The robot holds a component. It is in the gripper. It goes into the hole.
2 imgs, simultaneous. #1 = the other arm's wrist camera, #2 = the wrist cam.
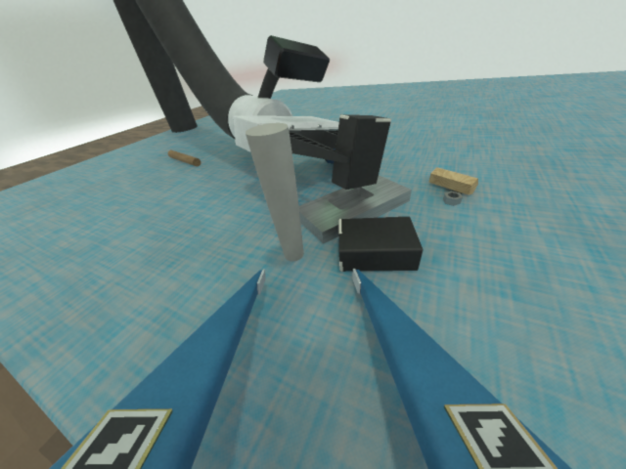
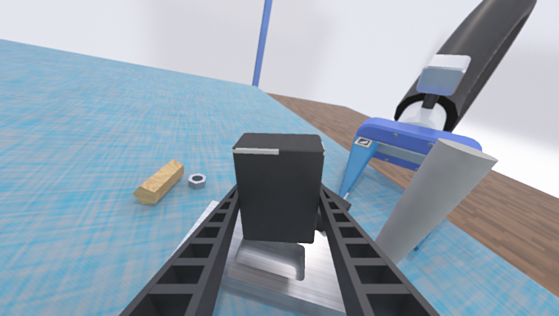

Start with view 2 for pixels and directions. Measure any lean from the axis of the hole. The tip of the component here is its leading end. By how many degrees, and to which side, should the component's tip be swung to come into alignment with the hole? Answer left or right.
13 degrees, left
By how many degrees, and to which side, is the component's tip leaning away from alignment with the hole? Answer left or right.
13 degrees, right
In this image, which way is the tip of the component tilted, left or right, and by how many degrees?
Right, 13 degrees
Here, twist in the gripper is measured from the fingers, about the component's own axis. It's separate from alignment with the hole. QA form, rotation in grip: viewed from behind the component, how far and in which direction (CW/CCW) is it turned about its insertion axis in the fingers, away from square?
4° CW
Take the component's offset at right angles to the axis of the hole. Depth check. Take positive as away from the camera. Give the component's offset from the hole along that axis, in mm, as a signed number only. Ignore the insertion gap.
+4
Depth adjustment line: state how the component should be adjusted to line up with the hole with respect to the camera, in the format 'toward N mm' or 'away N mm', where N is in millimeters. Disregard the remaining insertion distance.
toward 4 mm
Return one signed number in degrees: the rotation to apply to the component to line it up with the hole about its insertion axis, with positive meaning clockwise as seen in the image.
4
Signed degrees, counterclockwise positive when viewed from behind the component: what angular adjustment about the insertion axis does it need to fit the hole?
-4
